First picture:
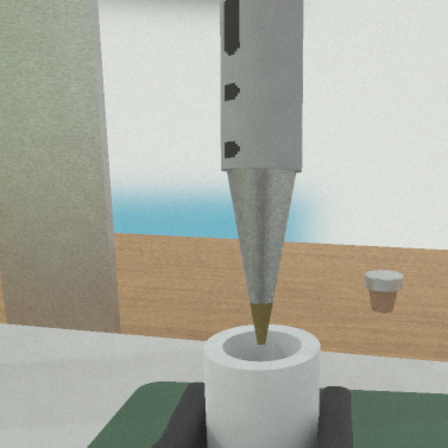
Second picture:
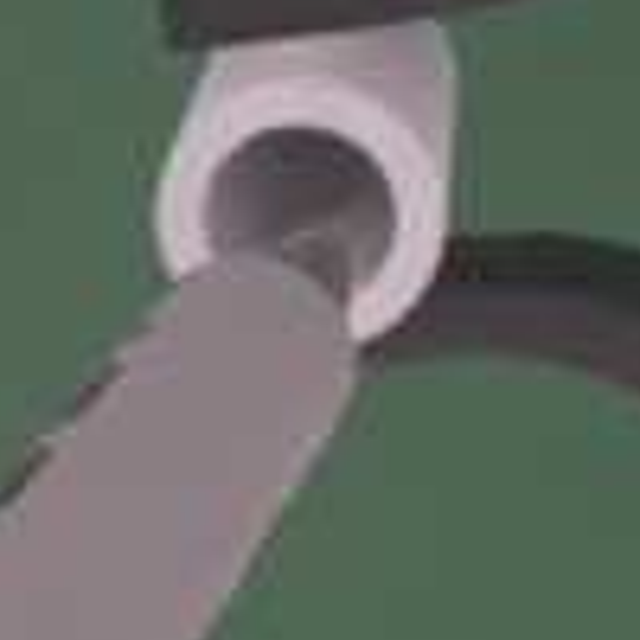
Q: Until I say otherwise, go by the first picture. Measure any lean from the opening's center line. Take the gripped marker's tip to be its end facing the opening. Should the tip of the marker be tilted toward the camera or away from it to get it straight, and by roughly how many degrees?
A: Away from the camera, 9°
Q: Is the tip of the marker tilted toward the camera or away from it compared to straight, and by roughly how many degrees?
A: Toward the camera, 9°
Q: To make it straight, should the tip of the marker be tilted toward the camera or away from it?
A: The tip should be tilted 9° away from the camera.
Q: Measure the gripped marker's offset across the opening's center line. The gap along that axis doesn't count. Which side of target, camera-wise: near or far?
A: Near.
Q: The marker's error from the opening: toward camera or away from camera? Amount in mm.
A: Toward camera, 3.5 mm.
